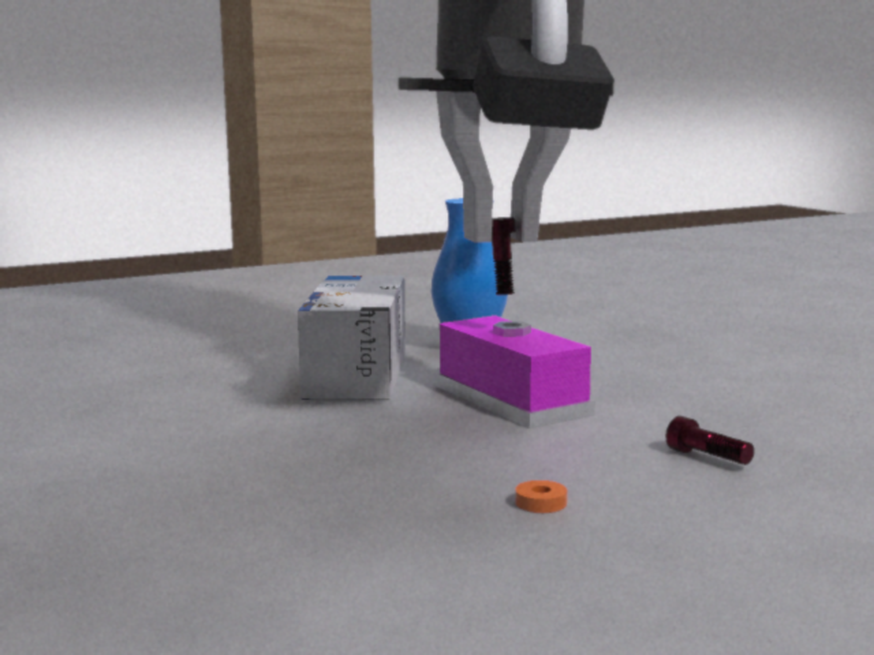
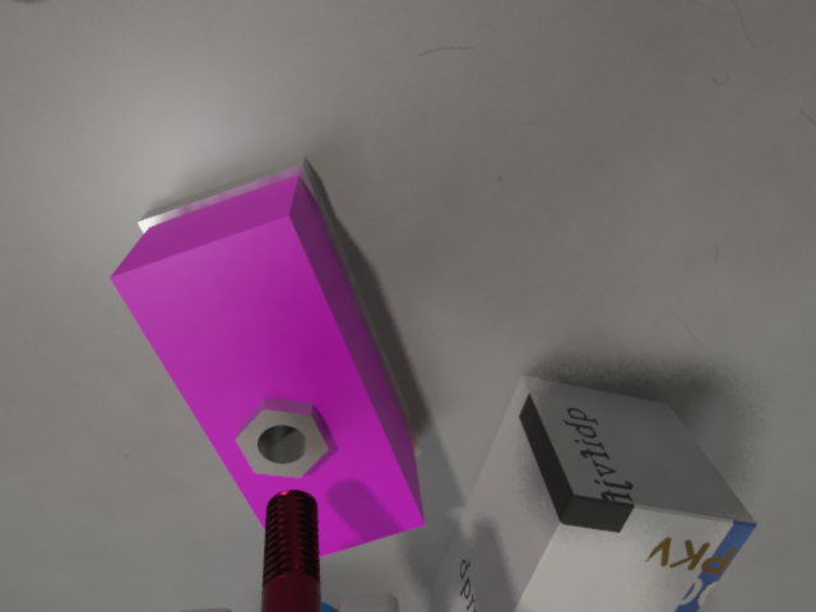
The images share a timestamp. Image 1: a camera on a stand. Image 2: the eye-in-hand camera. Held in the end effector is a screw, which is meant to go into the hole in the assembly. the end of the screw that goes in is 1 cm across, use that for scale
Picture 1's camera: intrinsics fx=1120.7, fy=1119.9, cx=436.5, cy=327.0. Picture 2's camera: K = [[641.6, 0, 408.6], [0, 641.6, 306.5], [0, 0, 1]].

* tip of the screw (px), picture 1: (505, 294)
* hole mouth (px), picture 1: (511, 324)
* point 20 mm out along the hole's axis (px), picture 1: (512, 286)
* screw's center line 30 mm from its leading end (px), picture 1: (500, 234)
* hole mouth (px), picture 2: (282, 444)
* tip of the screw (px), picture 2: (292, 506)
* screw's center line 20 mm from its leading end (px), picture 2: (291, 602)
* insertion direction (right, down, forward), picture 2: [-0.09, -0.46, 0.88]
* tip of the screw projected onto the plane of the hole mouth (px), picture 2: (297, 452)
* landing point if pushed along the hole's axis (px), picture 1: (505, 324)
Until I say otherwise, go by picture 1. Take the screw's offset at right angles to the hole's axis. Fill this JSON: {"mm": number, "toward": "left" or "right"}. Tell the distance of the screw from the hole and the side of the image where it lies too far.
{"mm": 3.5, "toward": "left"}
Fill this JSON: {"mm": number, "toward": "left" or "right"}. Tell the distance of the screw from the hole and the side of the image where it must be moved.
{"mm": 3.5, "toward": "right"}
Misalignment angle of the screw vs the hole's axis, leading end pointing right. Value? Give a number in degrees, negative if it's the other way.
5
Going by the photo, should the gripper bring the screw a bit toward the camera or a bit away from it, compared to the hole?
A bit toward the camera, 1.3 mm.
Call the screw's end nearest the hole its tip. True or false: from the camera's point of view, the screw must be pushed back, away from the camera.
False
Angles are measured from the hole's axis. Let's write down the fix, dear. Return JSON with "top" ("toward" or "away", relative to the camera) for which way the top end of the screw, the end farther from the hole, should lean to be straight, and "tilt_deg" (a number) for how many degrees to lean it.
{"top": "toward", "tilt_deg": 3}
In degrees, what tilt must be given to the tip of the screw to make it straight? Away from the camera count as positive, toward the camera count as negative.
+3°
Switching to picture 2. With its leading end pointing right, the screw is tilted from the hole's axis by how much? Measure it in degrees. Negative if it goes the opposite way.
-4
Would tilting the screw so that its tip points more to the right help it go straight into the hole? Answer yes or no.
yes
